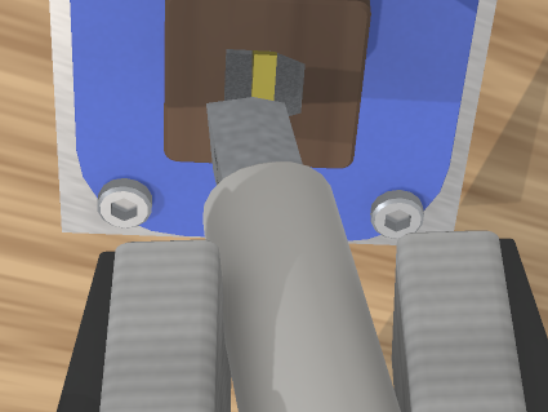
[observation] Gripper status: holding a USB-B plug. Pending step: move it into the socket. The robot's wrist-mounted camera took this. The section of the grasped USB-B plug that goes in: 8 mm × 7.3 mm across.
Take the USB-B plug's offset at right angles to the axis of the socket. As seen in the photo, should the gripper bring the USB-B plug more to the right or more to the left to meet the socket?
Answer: It should bring it more to the right.
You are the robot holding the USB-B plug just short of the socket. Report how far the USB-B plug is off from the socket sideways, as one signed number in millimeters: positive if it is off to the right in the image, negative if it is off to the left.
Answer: -2 mm
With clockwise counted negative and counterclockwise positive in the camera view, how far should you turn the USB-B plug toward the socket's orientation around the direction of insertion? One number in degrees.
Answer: -6°
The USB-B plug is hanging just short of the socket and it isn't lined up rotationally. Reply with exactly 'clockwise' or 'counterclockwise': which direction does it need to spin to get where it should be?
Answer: clockwise
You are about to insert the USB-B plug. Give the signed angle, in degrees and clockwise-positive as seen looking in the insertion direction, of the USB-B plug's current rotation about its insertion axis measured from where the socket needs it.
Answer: -6°
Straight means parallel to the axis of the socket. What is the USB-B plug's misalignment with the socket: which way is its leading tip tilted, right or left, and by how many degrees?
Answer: Left, 9 degrees
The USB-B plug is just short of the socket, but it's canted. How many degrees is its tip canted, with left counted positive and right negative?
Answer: +9°
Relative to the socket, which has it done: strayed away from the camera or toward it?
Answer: away
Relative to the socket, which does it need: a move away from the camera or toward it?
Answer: toward
